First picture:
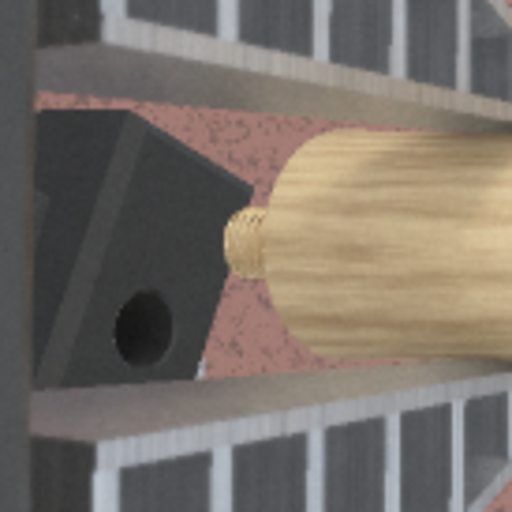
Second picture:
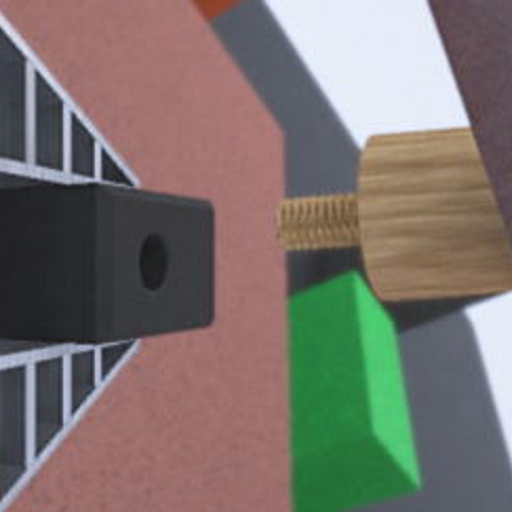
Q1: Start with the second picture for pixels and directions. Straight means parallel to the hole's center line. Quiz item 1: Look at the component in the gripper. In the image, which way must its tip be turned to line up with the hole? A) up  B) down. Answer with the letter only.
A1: A
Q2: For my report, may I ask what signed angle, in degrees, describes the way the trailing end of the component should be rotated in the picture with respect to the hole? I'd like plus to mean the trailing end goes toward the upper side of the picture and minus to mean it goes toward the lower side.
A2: -3°
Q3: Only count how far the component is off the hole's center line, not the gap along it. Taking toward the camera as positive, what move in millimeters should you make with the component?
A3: 10 mm
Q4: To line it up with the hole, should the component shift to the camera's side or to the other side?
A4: the camera's side
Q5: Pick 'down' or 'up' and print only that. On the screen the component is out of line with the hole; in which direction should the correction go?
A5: down
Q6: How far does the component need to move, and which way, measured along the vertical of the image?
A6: 6 mm toward the bottom
